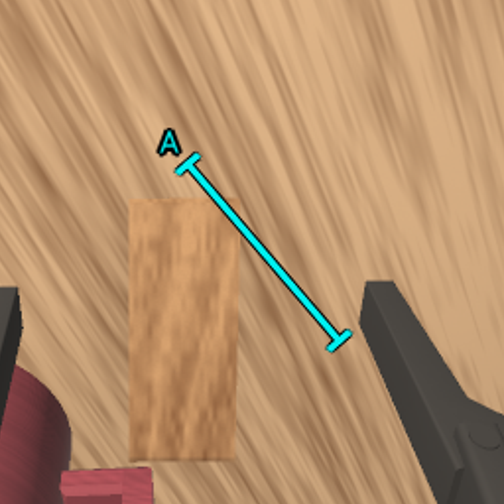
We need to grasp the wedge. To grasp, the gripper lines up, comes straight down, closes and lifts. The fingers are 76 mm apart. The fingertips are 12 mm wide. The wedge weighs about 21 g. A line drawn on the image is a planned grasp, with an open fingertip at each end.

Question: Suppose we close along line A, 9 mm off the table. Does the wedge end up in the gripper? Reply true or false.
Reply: false
